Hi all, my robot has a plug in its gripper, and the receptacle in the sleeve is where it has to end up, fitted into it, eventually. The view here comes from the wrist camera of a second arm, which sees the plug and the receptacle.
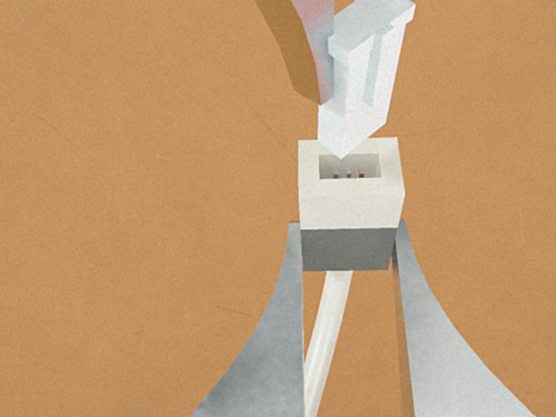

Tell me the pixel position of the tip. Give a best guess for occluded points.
(351, 132)
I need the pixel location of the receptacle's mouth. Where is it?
(349, 166)
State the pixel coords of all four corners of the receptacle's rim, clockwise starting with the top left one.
(318, 154), (378, 153), (381, 177), (319, 179)
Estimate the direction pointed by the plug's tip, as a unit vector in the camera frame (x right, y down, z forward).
[0.05, 0.50, 0.87]
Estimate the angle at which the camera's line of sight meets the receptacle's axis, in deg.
39.1°
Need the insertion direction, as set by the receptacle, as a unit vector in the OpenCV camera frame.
[0.07, 0.57, 0.82]
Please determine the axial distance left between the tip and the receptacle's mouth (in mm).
7.4 mm
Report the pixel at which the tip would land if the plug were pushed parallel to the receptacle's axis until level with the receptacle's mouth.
(349, 165)
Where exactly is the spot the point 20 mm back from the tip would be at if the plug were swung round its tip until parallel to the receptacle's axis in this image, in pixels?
(360, 9)
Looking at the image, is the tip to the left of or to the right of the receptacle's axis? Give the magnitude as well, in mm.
0.0 mm
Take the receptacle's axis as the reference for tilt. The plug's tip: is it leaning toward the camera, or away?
away
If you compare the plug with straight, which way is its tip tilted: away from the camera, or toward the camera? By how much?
Away from the camera, 4.5 degrees
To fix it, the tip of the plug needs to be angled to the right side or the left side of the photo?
It needs to be angled to the right side.
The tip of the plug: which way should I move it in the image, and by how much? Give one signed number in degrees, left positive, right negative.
-1.7°
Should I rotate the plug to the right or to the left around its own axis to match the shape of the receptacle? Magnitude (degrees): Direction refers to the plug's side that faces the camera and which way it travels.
left, 42.8°
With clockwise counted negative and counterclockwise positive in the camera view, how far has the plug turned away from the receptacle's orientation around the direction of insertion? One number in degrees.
+42.8°
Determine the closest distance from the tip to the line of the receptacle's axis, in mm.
0.0 mm
